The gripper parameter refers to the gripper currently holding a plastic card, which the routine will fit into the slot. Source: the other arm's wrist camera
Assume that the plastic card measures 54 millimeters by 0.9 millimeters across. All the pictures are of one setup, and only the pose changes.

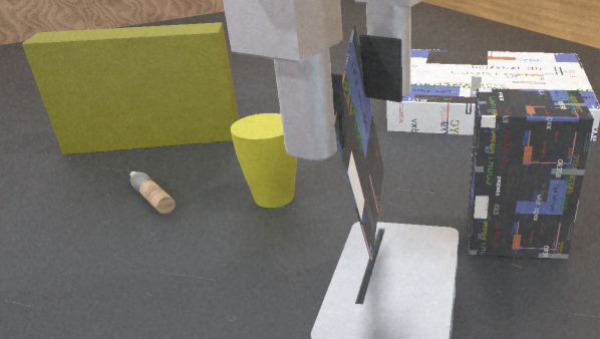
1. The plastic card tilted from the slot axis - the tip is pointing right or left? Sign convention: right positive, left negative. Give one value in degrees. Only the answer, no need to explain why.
7
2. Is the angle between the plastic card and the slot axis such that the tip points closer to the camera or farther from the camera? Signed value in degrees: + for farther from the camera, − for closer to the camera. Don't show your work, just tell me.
21
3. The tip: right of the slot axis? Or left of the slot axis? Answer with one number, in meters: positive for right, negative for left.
0.0037
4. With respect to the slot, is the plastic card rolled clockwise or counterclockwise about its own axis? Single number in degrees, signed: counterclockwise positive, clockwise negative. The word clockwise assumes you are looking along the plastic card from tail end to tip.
2
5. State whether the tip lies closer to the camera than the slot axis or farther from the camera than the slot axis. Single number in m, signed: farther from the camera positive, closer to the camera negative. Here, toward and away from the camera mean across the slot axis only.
0.0237
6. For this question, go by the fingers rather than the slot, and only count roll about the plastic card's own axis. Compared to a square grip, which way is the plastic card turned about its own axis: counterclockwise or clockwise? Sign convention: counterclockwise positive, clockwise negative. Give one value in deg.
20
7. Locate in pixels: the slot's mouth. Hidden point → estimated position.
(371, 262)

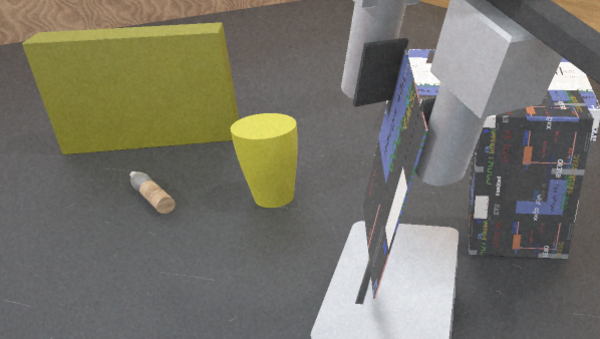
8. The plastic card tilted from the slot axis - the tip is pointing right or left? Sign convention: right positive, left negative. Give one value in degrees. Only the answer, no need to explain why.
-12
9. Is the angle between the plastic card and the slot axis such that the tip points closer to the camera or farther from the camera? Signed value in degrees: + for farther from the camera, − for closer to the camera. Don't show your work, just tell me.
13
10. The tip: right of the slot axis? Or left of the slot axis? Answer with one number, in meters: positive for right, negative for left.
-0.0011
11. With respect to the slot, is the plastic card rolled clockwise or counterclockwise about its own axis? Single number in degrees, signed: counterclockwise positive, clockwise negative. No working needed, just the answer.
17
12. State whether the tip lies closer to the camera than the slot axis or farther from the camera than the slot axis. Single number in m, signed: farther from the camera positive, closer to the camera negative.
-0.0042
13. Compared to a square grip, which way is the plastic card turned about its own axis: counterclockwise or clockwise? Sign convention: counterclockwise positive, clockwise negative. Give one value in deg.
-26
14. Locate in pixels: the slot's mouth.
(371, 262)

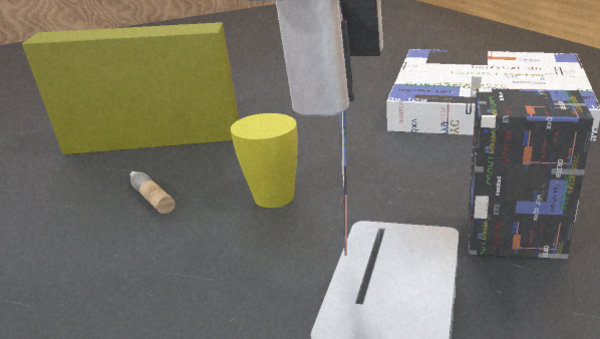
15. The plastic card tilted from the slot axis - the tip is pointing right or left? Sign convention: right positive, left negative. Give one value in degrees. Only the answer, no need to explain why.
-3
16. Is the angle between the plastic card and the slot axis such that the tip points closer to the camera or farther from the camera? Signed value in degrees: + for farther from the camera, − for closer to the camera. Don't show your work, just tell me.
1
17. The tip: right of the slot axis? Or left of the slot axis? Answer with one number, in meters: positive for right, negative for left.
-0.0116
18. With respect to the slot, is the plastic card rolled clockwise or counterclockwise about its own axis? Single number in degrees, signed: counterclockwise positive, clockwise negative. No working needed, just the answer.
15
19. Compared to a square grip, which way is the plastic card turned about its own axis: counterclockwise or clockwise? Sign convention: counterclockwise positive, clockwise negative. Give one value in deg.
15
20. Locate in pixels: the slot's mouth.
(371, 262)

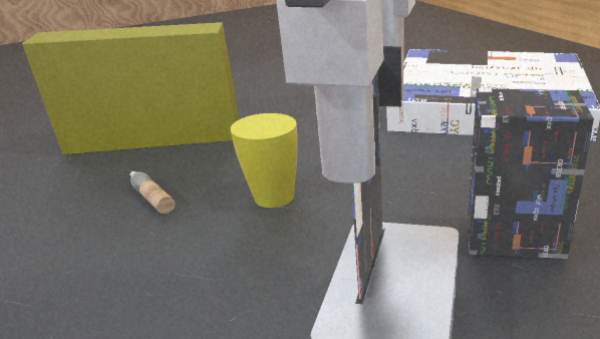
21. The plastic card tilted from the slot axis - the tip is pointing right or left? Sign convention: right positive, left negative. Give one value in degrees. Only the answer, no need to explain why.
0
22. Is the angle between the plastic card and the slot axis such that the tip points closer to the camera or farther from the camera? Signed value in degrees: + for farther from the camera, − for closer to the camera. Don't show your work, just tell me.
0
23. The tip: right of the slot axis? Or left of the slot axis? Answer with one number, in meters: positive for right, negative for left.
0.0000
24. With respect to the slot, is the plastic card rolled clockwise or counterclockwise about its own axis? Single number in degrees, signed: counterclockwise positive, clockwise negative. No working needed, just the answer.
0
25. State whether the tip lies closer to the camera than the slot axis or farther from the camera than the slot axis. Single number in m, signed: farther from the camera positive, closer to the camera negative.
0.0000
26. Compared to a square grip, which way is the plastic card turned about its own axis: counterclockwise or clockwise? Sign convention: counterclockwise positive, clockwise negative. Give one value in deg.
0
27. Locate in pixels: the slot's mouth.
(371, 262)

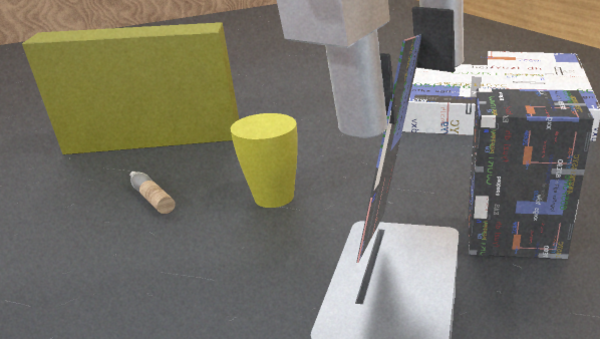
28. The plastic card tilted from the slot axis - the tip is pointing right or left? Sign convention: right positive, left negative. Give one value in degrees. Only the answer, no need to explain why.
-13
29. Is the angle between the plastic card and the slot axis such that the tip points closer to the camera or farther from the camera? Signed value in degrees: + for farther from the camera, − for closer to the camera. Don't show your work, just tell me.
-9
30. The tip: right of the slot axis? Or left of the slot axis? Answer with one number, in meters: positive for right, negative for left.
0.0003
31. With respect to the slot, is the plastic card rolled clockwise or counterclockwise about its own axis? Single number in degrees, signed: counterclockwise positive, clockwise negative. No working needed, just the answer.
-2
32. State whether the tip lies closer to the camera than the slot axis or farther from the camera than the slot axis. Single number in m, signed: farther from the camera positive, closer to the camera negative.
-0.0024
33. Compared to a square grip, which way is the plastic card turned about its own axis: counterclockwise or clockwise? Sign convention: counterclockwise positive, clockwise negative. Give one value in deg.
18
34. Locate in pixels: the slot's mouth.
(371, 262)
